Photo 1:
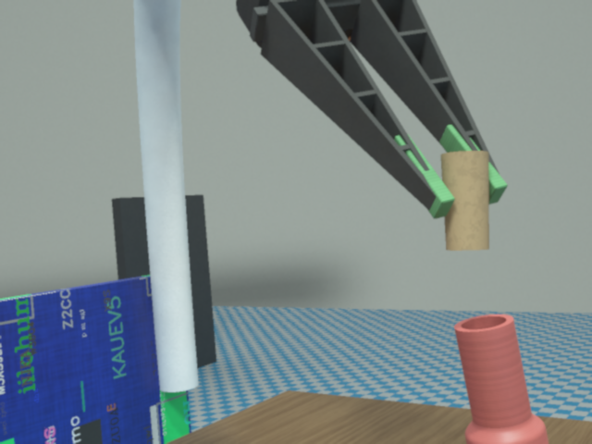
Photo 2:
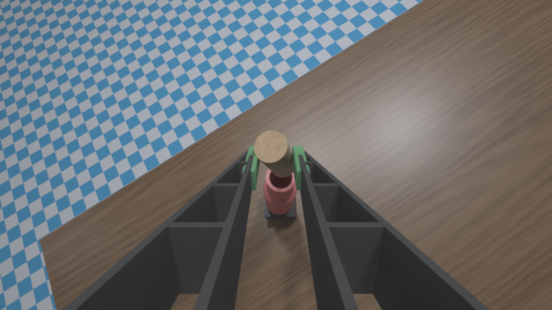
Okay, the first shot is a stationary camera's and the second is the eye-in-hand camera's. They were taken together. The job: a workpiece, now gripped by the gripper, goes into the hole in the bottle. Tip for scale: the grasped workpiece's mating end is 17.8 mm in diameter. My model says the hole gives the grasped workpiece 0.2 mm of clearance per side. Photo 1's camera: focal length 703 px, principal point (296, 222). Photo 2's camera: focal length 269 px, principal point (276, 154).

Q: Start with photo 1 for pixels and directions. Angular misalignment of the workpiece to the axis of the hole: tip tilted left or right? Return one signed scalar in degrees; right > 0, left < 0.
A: -9
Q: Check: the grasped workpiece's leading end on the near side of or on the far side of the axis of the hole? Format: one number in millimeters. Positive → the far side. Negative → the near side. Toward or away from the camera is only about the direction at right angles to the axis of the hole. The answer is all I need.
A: -0.9
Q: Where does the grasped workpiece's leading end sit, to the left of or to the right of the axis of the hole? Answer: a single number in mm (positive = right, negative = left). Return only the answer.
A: -0.7
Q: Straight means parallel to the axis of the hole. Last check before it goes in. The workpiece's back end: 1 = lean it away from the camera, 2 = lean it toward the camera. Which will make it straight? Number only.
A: 2
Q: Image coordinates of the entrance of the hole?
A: (483, 322)
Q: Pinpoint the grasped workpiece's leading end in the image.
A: (467, 249)
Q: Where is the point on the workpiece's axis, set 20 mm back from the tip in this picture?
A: (465, 200)
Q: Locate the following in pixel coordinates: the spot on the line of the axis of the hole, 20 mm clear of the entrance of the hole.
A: (474, 275)
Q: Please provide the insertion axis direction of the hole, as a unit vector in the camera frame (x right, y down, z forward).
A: [0.21, 0.98, 0.08]
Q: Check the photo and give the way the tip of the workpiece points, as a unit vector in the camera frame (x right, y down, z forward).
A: [0.03, 1.00, -0.02]
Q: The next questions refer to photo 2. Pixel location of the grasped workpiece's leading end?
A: (283, 165)
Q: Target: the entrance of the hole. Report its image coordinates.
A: (280, 177)
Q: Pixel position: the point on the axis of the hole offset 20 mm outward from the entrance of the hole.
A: (281, 170)
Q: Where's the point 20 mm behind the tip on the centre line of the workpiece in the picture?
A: (277, 156)
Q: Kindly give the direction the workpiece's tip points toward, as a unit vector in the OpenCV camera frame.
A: [0.20, 0.31, 0.93]
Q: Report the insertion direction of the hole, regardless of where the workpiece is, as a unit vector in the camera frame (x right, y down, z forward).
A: [0.00, 0.33, 0.95]
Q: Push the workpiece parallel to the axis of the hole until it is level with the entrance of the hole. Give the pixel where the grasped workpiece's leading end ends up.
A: (282, 176)
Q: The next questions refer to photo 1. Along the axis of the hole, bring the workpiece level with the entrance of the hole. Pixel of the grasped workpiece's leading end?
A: (481, 323)
